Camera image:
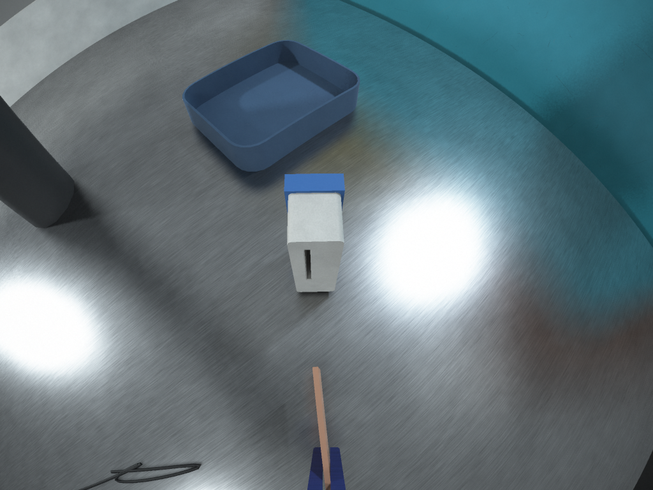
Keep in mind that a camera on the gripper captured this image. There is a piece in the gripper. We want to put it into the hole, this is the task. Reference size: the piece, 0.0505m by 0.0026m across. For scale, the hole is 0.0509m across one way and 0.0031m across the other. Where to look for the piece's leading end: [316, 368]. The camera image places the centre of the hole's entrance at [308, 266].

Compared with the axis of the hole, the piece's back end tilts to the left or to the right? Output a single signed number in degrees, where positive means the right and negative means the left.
4
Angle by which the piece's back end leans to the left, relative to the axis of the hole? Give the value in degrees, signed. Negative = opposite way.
-4
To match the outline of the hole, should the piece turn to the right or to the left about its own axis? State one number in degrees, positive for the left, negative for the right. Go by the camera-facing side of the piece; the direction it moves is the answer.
-2
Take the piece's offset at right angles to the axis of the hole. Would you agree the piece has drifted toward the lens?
Yes
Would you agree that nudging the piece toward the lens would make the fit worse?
Yes
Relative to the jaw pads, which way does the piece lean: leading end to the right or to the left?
Left
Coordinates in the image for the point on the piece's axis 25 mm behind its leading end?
[321, 413]
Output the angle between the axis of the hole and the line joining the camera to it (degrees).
70
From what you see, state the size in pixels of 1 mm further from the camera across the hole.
0.6
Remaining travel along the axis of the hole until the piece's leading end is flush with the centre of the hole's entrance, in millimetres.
60.9 mm
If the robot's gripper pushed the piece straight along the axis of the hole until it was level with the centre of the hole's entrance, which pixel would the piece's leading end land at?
[313, 262]
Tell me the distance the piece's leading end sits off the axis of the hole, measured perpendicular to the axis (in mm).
7.8
